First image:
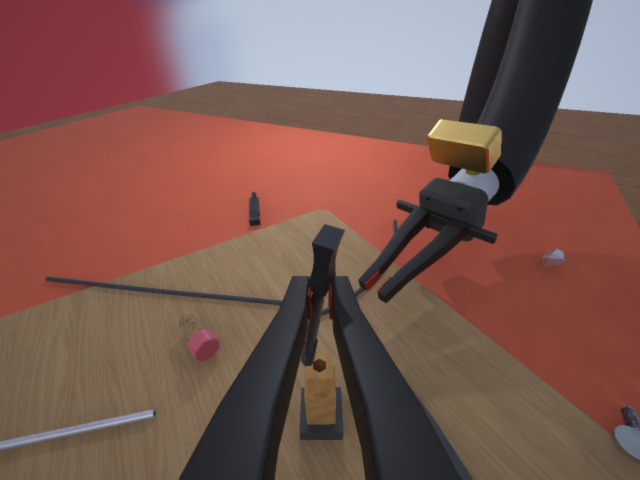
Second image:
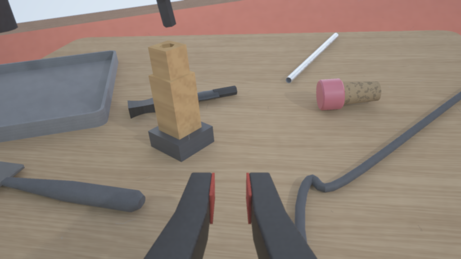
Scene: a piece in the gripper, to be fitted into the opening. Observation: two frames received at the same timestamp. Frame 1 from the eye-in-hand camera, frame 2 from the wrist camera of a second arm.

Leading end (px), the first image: [307, 360]
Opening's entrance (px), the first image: [319, 365]
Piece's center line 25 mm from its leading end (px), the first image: [312, 333]
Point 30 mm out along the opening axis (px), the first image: [318, 333]
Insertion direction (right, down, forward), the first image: [0.02, 0.80, 0.60]
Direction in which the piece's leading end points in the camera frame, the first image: [-0.12, 0.80, 0.59]
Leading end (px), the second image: [169, 25]
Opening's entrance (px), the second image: [166, 45]
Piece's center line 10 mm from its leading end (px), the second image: [165, 7]
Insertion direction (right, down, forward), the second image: [0.07, 0.86, 0.50]
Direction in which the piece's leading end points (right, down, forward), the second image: [0.16, 0.79, 0.59]
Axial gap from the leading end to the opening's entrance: 9.7 mm
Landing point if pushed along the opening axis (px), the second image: [172, 41]
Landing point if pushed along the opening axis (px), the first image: [308, 370]
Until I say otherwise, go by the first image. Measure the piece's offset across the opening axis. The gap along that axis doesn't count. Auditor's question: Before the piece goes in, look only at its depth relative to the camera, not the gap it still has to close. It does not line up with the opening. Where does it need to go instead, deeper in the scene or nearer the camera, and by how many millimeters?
Deeper in the scene, 2.4 mm
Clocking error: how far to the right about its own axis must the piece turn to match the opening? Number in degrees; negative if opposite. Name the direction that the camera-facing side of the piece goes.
20.1
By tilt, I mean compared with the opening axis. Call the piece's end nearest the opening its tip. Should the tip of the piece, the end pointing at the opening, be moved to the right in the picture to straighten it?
Yes
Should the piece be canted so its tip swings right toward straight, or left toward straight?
Right
